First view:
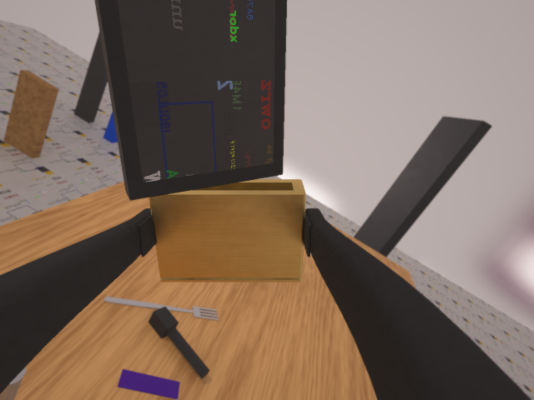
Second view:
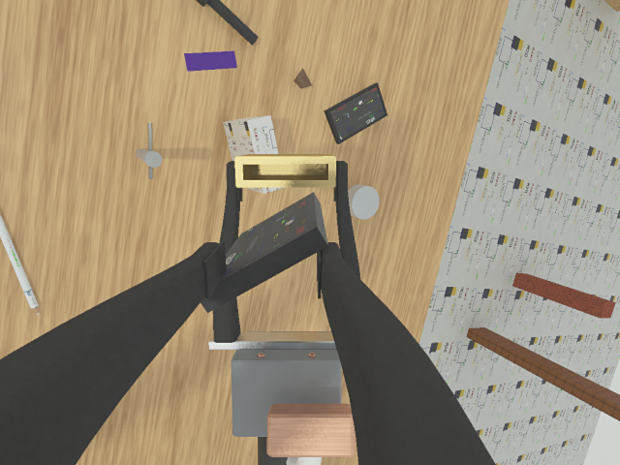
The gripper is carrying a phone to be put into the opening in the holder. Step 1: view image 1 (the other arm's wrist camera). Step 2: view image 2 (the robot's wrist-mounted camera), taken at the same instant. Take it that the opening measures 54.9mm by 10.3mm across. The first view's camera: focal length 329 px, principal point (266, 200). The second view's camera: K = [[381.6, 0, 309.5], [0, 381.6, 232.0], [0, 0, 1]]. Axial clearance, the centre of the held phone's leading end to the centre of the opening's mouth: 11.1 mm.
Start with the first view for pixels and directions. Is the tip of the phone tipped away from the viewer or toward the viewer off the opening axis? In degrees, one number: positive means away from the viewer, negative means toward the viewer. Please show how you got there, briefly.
Tip at (210, 182)
50 mm back along its center line: (200, 16)
If it were straight, that would be at (199, 16)
The difference has a component of 0.1 px away from the viewer
At about 0.53 px/mm, that's 0.1 / 0.53 = 0.2 mm
Its tail end leans asin(0.2 / 50) = 0° that way
Answer: 0
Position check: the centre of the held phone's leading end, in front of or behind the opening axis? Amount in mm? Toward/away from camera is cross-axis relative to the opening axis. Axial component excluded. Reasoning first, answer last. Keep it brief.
Tip at (210, 182), opening at (229, 186)
Gap along the axis ≈ 11.1 mm
Pushed straight in, it lands at (212, 212)
Its miss has a component of 25.2 px toward the viewer
Scale that way ≈ 0.92 px/mm
Offset = 25.2 / 0.92 = 27.4 mm
Answer: 27.4 mm in front
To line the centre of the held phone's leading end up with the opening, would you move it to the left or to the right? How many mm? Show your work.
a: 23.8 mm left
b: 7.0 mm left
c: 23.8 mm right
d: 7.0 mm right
Tip at (210, 182), opening at (229, 186)
Gap along the axis ≈ 11.1 mm
Pushed straight in, it lands at (212, 212)
Its miss has a component of 18.0 px to the left
Scale that way ≈ 2.56 px/mm
Offset = 18.0 / 2.56 = 7.0 mm
Answer: d
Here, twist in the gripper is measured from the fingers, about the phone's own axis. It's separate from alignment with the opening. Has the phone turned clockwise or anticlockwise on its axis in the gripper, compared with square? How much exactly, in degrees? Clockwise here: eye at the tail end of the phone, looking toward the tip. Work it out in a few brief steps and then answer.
Across its tip, its midline runs from (127, 196) to (277, 172)
Square in the fingers, that would run from (132, 182) to (288, 183)
So it's rolled about 30° anticlockwise
Answer: 30 degrees anticlockwise
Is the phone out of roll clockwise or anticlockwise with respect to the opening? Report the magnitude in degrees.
30 degrees anticlockwise
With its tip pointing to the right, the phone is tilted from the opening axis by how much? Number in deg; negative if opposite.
0
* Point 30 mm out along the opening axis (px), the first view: (226, 115)
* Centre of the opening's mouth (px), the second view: (285, 172)
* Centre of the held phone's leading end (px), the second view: (280, 218)
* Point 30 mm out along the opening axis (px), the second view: (282, 176)
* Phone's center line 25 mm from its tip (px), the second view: (277, 227)
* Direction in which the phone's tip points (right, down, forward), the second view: [0.00, -0.23, 0.97]
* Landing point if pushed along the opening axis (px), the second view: (281, 215)
